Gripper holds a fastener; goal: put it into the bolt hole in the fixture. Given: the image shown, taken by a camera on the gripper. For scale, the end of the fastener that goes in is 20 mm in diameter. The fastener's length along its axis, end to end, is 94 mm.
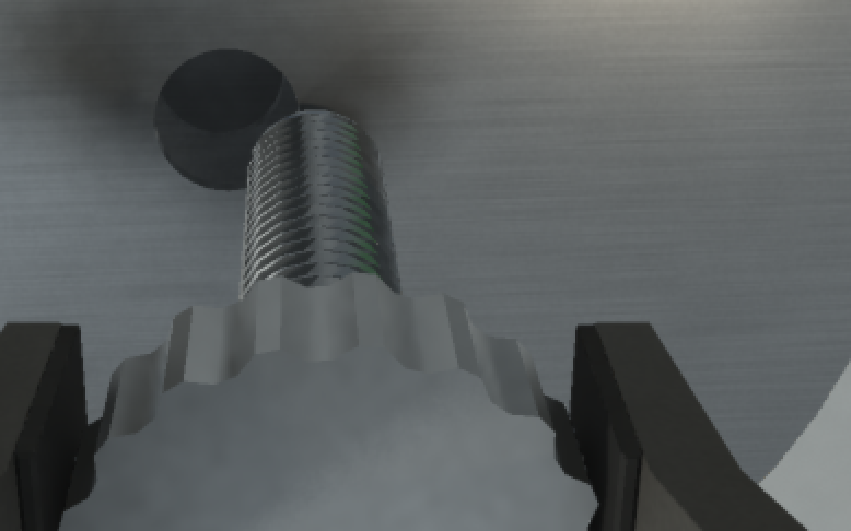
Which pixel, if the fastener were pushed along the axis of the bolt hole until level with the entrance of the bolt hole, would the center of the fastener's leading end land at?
x=313, y=165

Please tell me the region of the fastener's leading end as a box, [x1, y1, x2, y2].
[253, 112, 376, 226]

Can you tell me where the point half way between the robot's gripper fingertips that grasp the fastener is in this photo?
x=328, y=429

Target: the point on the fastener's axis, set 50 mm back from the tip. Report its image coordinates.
x=321, y=337

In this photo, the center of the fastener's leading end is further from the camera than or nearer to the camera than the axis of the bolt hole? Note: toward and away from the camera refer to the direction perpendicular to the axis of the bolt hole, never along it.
Further

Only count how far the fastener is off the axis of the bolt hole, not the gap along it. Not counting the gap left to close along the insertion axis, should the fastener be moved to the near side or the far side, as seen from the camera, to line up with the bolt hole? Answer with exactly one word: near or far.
near

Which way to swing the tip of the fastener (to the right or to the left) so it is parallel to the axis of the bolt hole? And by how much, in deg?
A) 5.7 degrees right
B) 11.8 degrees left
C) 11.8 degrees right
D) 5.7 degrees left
D

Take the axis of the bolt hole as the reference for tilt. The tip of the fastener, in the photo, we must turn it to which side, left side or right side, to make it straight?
left

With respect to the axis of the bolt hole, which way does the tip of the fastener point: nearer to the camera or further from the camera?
Nearer

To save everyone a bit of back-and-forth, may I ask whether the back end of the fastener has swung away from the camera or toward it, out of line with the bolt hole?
Away

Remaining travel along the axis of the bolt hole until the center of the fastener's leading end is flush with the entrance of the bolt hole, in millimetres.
Can't tell exactly from nearly end-on: probably 0 to 17 mm. A side view would help.

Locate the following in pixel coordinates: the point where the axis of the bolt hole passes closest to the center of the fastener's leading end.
x=228, y=125

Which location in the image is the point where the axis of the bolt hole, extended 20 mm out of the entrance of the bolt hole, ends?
x=232, y=156

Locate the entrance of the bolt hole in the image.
x=227, y=120

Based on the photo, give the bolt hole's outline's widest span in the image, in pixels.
146 px

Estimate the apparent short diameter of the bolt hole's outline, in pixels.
141 px

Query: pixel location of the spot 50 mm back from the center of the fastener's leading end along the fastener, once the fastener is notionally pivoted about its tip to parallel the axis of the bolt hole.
x=355, y=290

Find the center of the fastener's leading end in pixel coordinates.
x=314, y=170
